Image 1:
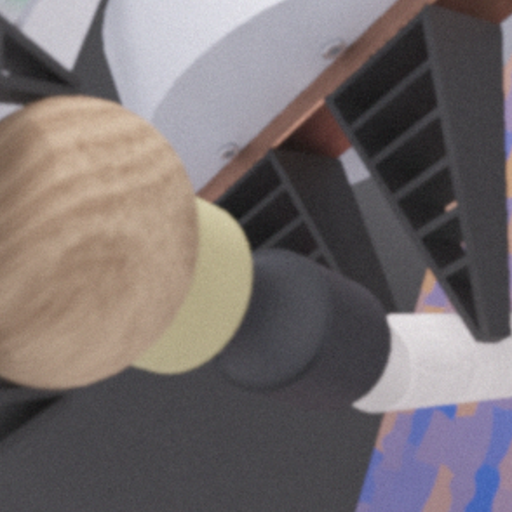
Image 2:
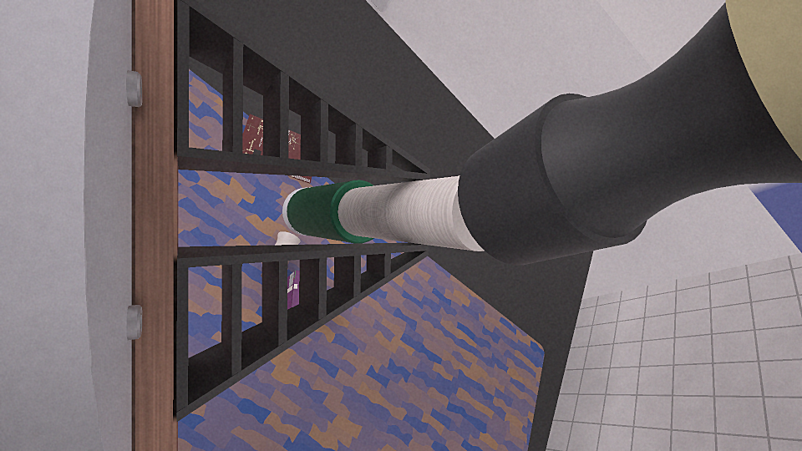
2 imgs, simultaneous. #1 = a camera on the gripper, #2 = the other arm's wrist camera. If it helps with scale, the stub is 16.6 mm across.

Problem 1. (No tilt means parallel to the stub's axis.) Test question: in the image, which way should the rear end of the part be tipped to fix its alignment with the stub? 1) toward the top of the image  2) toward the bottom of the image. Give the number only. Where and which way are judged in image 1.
2

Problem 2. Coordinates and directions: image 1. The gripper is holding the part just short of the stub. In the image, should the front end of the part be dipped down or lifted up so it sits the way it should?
up

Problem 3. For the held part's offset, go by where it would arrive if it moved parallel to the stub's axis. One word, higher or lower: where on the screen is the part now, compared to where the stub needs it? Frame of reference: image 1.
higher

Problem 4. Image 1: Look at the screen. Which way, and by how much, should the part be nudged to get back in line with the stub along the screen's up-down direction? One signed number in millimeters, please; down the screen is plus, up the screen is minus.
+3.9 mm

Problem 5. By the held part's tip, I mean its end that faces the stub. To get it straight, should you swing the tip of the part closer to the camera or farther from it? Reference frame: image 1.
closer

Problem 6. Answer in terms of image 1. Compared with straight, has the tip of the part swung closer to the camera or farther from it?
farther

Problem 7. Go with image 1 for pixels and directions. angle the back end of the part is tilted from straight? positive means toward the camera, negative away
+12°
